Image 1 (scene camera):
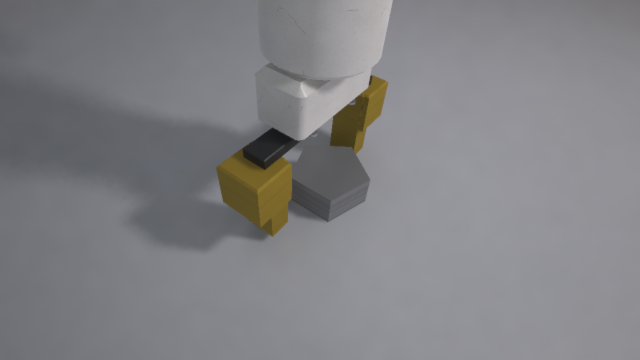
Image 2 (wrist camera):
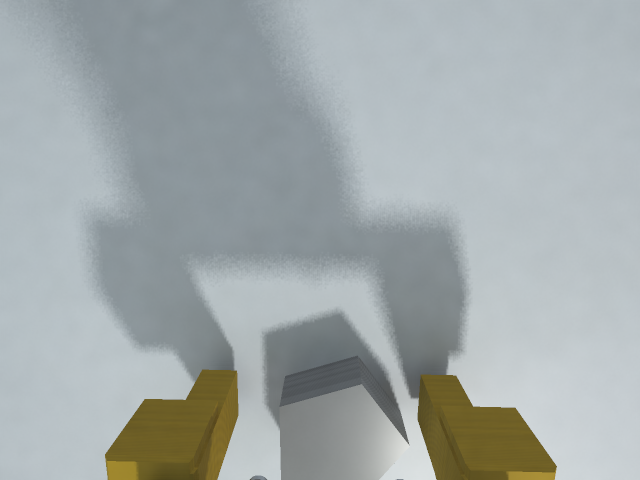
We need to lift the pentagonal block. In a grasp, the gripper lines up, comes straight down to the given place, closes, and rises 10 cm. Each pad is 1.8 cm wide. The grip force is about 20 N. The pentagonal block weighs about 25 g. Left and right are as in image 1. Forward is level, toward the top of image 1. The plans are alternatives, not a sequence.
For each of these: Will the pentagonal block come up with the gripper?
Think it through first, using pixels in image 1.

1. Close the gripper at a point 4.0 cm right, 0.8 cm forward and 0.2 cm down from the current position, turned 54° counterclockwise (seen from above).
Open fingertips: (353, 143) and (395, 216)
Their height above the table: 0.2 cm
Way in: clear.
Between the pads: nothing. They close 0.2 cm to the side of it.
Answer: No.

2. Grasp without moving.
Open fingertips: (275, 214) and (340, 153)
Their height above the table: 0.5 cm
Way in: clear.
The fingers overlap it by 1.5 cm from their tips.
Width at the pads: 4.2 cm
Once gripped, the pads press on it about 20° from head-on.
Weight: about 25 g
Center of mass: (328, 179), 1.1 cm horizontally from the middle of where it's gripped
The pads can hold that.
Answer: Yes.

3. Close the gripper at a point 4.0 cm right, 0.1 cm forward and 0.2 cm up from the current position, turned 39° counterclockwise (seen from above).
Open fingertips: (368, 145) and (384, 224)
Their height above the table: 0.7 cm
Way in: clear.
The fingers overlap it by 1.3 cm from their tips.
They meet a corner or a slope.
That's too steep for friction to hold.
Answer: No.

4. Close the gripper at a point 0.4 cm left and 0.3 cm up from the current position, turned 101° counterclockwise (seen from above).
Open fingertips: (258, 158) and (356, 196)
Their height above the table: 0.8 cm
Way in: a finger hits the pentagonal block at (365, 175).
Answer: No.

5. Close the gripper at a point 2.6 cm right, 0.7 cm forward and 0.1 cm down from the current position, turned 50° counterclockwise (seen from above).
Open fingertips: (337, 142) and (369, 218)
Their height above the table: 0.3 cm
Way in: clear.
The fingers overlap it by 1.6 cm from their tips.
Width at the pads: 3.5 cm
Once gripped, the pads press on it about 20° from head-on.
Weight: about 25 g
Center of mass: (328, 179), 1.6 cm horizontally from the middle of where it's gripped
The pads can hold that.
Answer: Yes.
